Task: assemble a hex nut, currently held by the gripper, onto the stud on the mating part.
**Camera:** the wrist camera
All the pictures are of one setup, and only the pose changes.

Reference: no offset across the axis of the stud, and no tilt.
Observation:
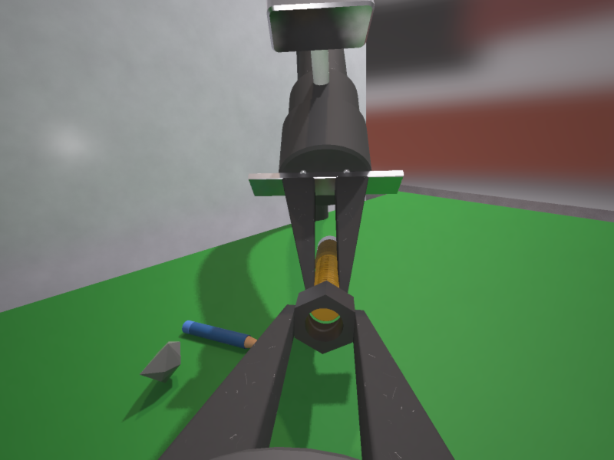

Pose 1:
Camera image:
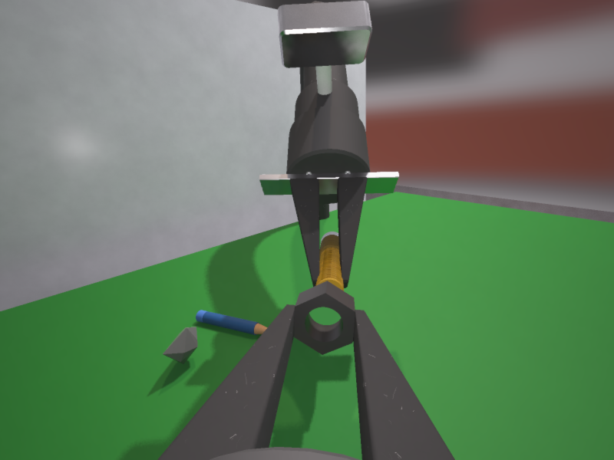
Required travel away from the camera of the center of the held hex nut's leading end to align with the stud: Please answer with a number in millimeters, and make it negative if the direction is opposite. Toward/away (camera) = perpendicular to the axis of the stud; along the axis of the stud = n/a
1.8
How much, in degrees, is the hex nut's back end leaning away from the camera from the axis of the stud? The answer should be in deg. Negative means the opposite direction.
-3.3
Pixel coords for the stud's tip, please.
[329, 291]
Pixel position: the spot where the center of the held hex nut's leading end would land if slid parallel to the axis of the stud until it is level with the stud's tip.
[327, 288]
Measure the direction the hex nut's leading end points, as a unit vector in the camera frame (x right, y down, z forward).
[0.11, -0.22, 0.97]

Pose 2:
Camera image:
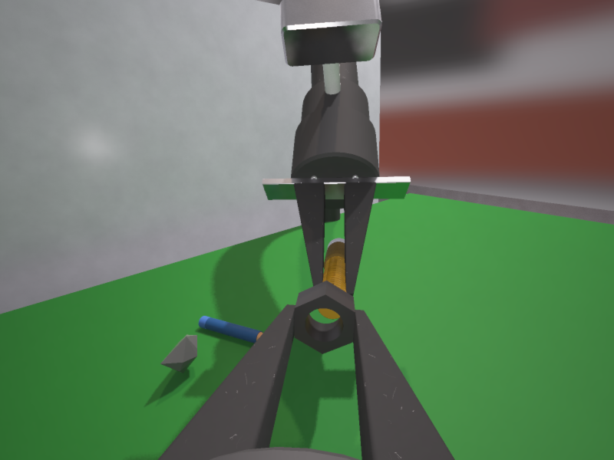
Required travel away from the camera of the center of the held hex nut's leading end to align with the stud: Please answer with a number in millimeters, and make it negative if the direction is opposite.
4.9
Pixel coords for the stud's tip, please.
[331, 306]
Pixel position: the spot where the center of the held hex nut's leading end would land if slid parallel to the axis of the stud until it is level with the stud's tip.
[326, 298]
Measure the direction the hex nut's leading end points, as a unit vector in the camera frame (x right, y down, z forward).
[0.09, -0.28, 0.96]

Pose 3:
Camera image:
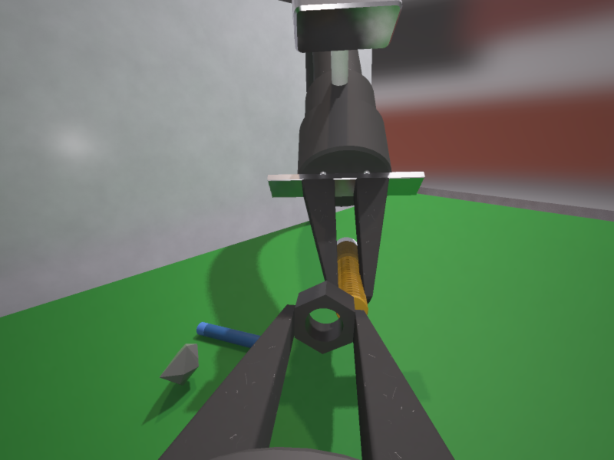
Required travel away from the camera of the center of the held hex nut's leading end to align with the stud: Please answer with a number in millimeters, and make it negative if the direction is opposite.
1.3
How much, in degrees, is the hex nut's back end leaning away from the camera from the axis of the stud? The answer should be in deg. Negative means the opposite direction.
0.0
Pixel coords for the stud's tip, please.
[351, 310]
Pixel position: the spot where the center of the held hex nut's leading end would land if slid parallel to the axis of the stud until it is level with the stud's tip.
[325, 308]
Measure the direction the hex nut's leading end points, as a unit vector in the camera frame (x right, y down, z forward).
[0.09, -0.28, 0.96]

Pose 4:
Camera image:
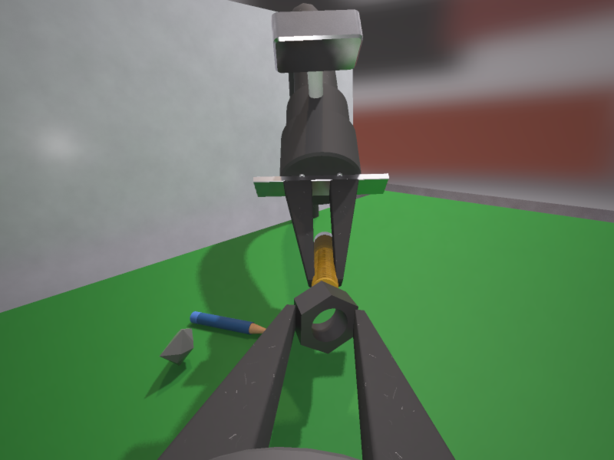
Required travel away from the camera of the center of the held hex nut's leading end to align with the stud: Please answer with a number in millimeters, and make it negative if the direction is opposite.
5.9
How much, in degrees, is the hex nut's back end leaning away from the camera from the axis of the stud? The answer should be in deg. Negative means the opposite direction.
1.6
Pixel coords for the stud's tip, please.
[325, 290]
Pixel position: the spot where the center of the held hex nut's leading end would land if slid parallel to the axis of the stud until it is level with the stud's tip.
[320, 283]
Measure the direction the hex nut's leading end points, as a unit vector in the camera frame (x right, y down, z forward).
[-0.28, -0.30, 0.91]

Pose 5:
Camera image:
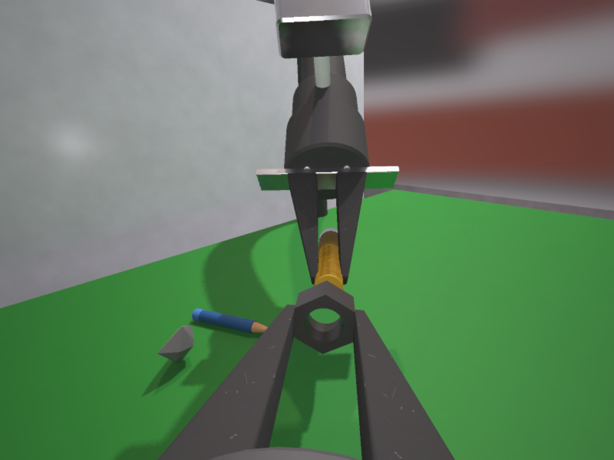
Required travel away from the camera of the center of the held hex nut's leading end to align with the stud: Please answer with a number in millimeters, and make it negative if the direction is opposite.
-2.1
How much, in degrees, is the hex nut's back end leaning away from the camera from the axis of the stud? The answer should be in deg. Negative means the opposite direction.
0.0
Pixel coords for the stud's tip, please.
[328, 288]
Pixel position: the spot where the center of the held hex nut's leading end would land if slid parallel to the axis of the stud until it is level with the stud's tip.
[326, 290]
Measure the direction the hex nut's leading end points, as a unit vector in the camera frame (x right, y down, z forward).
[0.09, -0.28, 0.96]

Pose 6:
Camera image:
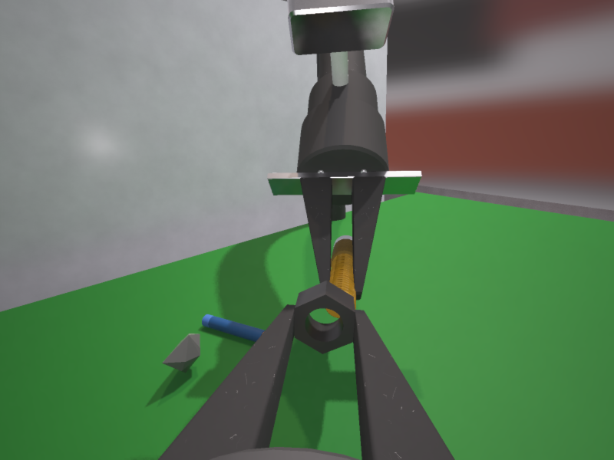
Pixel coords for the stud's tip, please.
[339, 305]
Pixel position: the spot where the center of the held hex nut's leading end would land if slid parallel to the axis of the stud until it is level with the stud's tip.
[326, 303]
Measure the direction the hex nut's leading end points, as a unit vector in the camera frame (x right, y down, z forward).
[0.09, -0.28, 0.96]

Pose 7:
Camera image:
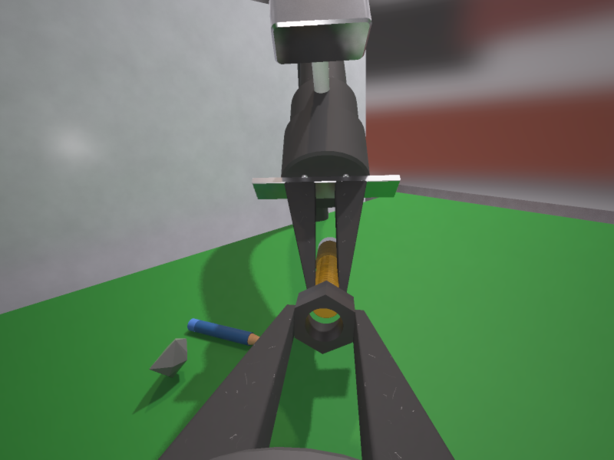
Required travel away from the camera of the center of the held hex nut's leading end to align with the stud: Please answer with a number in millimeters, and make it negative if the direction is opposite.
4.4
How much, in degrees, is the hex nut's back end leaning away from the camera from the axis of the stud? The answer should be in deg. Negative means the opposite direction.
0.0
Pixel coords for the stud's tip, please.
[325, 305]
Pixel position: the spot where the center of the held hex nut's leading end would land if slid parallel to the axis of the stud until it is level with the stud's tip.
[326, 299]
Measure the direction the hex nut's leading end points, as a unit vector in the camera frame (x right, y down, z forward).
[0.09, -0.28, 0.96]
